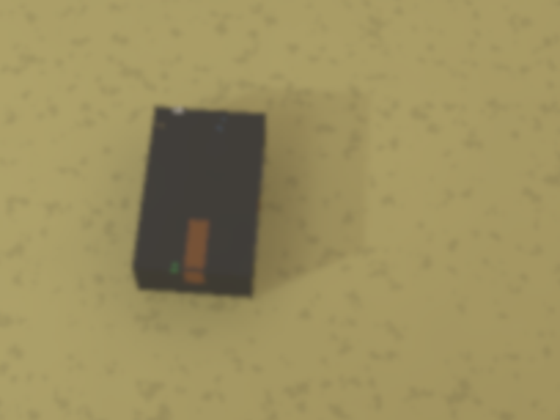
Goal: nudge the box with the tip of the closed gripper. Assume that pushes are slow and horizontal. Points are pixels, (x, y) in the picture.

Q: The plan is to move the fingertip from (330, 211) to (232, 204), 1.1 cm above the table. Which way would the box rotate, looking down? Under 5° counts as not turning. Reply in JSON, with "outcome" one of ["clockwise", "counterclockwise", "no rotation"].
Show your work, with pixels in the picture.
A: In the picture, it goes mostly left.
The center of mass is at (202, 200).
The push's line passes through the center of mass.
Pushing left, through the center of mass, slides it with almost no turn.
Answer: {"outcome": "no rotation"}
